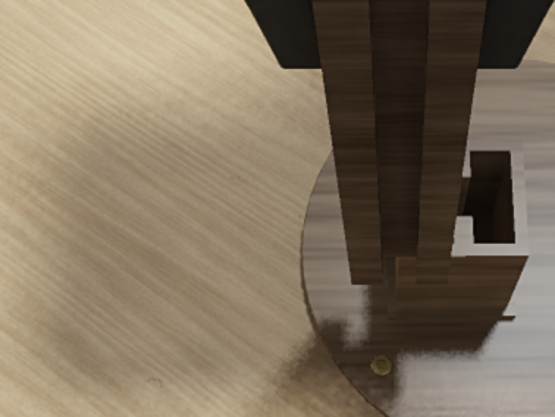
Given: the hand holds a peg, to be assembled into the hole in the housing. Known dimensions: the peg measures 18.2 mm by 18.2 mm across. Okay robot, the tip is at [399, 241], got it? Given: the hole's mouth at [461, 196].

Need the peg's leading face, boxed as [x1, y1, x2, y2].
[351, 199, 446, 284]

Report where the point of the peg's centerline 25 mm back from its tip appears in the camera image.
[399, 166]

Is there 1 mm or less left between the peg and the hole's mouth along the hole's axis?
No

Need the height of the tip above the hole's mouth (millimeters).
3.8

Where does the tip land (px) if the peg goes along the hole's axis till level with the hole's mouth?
[398, 250]

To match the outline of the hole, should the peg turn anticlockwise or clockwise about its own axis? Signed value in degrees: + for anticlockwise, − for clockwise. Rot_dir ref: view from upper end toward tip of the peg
1.1

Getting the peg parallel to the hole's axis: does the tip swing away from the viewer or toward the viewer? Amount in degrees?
1.4 degrees away

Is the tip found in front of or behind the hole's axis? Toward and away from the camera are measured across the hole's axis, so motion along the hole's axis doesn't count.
In front

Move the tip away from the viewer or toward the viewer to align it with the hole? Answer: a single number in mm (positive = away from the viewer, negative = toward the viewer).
13.5

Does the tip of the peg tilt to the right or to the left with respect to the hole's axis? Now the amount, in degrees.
1.6 degrees right

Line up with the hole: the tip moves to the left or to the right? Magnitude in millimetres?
11.1 mm right
